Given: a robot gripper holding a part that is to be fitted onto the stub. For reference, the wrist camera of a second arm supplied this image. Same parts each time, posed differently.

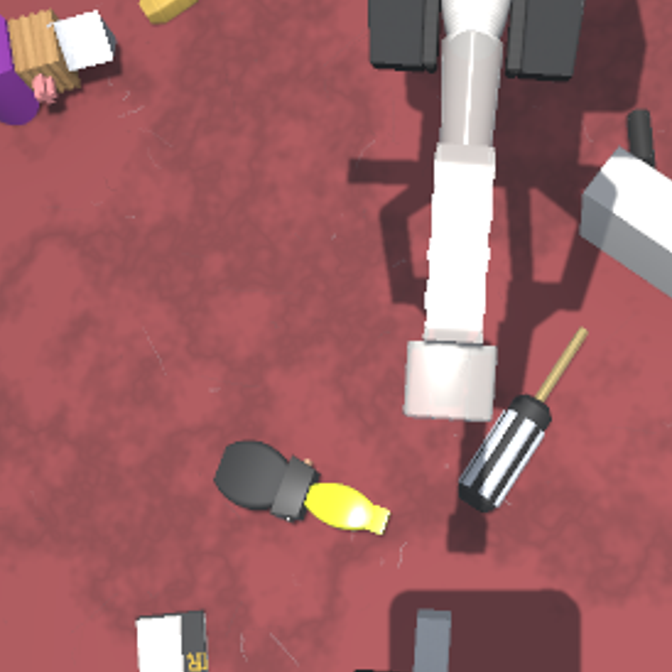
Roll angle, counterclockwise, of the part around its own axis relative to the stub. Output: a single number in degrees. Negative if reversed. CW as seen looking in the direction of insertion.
0
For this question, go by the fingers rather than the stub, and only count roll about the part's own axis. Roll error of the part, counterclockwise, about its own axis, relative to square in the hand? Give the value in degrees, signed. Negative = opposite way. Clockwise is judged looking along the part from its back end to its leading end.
0
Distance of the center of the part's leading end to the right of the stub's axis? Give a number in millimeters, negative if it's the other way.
0
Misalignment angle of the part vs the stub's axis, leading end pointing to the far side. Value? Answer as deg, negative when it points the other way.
0
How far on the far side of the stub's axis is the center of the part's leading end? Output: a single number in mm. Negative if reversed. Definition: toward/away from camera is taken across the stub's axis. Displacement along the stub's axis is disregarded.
0

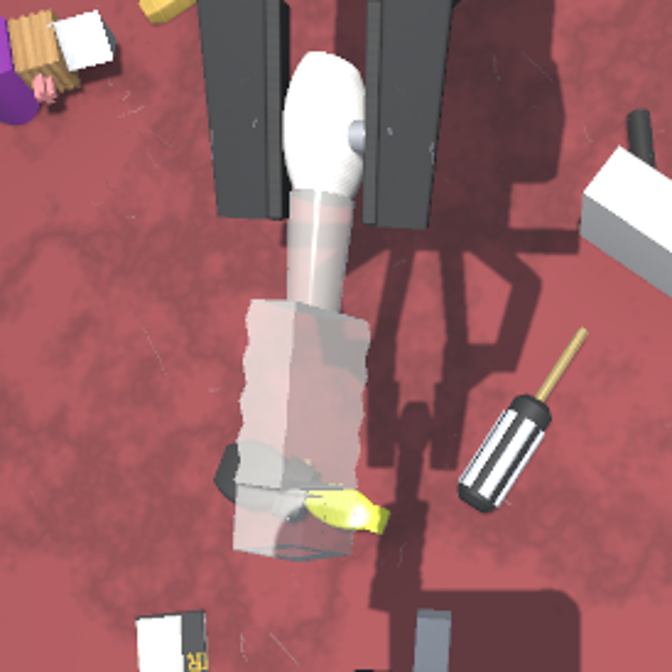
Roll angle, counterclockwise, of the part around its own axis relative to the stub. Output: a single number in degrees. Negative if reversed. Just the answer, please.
-27
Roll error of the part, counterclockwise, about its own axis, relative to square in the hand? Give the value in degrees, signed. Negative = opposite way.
-27
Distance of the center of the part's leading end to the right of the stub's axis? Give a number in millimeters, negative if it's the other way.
-22
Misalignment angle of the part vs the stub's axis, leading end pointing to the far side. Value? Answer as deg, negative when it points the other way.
1
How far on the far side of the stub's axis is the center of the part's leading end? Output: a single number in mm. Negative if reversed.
3

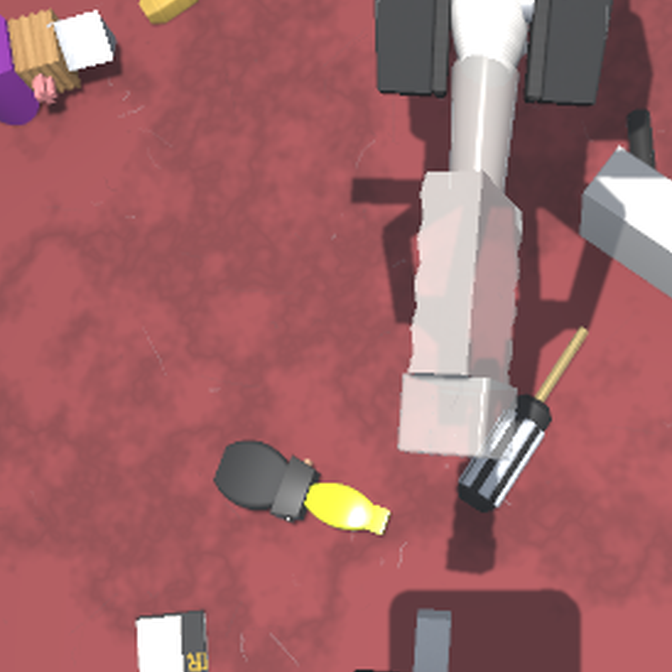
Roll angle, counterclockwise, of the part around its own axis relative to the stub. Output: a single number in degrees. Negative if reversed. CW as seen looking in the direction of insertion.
-20
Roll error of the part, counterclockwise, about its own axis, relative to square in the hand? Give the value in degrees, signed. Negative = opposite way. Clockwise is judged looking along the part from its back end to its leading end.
-20
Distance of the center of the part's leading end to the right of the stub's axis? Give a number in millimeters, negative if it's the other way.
2
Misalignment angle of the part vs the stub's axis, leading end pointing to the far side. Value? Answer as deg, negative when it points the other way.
-2
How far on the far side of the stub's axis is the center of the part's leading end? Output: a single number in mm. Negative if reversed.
-7

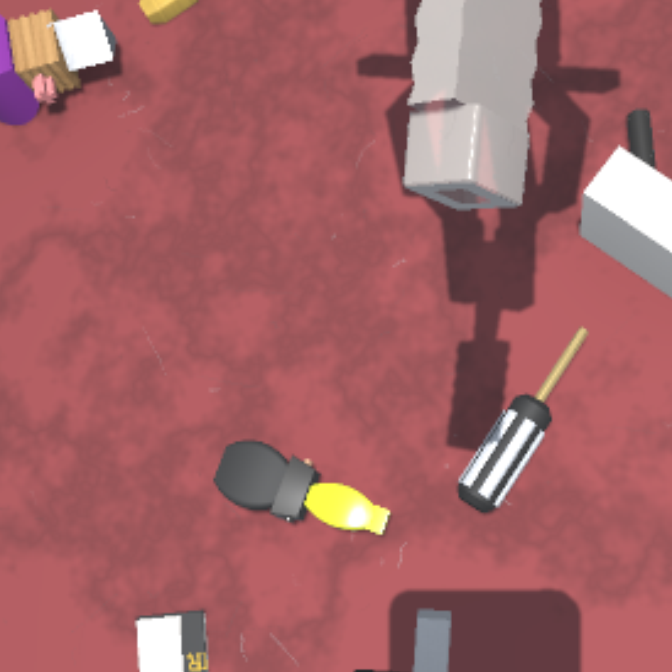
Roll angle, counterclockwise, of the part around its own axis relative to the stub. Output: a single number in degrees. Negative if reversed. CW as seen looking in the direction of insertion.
-36
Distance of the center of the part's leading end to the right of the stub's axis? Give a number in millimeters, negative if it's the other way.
0
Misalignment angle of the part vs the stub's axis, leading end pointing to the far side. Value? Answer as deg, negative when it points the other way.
1
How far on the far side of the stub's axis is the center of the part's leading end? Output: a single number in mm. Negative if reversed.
7

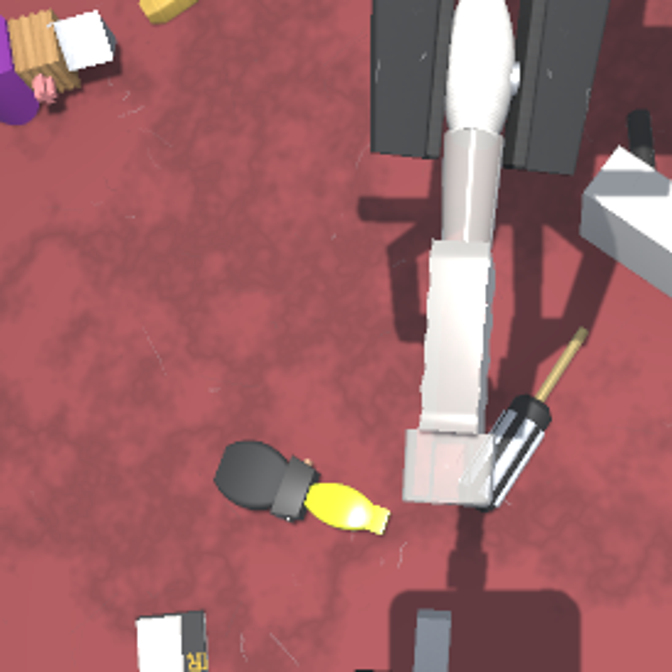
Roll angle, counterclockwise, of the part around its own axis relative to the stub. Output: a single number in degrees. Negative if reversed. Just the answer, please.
-5
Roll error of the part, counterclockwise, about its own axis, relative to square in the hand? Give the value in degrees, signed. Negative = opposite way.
-15
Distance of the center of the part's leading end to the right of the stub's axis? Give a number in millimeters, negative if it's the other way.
1
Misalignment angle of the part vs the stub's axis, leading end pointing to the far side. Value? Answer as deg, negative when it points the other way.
0
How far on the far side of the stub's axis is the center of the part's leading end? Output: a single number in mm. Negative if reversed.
1

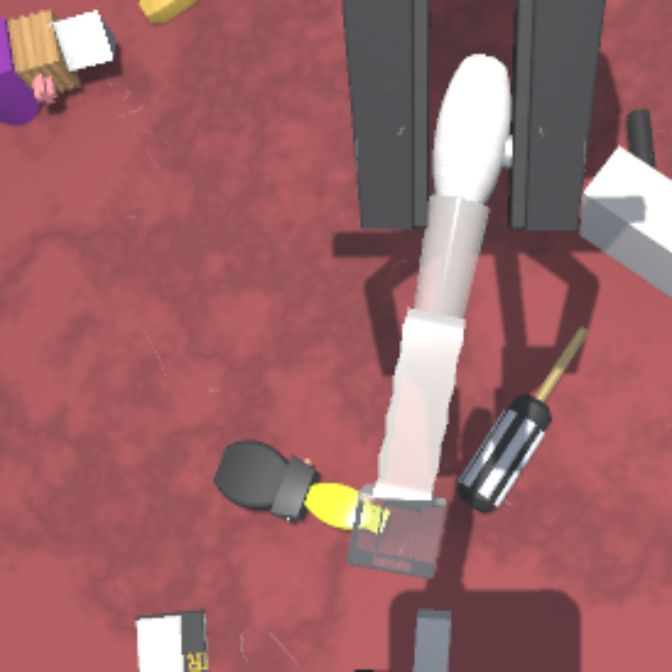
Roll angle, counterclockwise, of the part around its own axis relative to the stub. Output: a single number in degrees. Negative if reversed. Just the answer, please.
0
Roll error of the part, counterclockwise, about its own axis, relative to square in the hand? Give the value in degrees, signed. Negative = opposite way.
0
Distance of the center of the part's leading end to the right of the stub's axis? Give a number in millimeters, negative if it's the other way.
-7
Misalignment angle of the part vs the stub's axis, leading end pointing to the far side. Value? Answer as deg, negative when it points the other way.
2
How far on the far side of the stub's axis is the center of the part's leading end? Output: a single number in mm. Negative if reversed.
-2

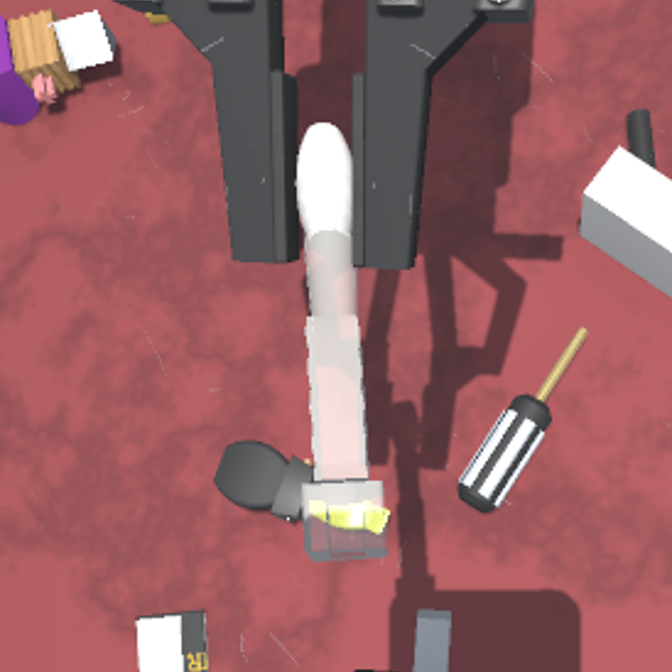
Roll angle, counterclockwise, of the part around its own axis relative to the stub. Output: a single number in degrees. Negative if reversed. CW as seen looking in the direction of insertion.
3
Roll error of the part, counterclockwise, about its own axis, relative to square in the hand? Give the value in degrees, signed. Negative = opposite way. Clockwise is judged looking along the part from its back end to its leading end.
8
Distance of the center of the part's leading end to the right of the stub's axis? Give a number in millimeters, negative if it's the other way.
-14
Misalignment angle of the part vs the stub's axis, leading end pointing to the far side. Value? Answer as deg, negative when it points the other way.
-14
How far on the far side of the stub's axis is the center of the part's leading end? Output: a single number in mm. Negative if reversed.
9

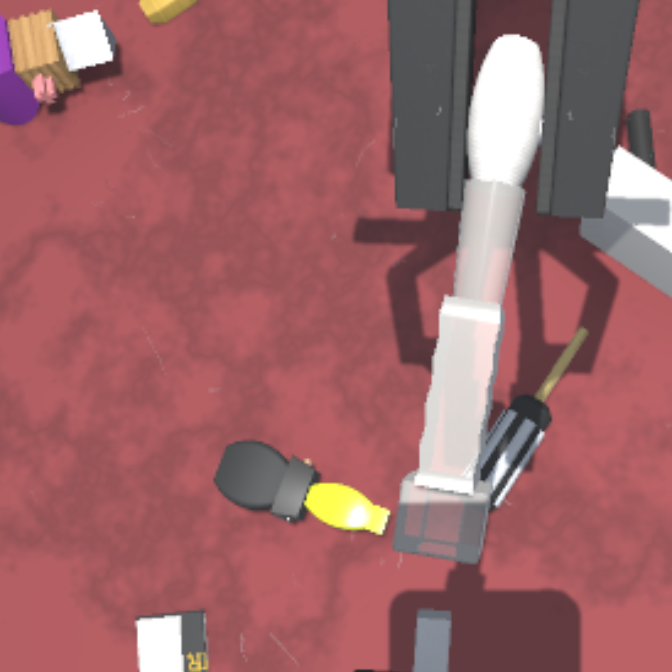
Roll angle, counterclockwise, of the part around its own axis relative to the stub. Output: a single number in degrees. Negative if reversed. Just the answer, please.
-5
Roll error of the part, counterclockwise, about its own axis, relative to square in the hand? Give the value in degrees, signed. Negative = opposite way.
0
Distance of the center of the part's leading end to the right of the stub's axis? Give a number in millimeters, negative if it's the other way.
0
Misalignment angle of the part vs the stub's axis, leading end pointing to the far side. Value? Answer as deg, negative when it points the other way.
4
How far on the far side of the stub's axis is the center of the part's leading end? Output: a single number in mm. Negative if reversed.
0
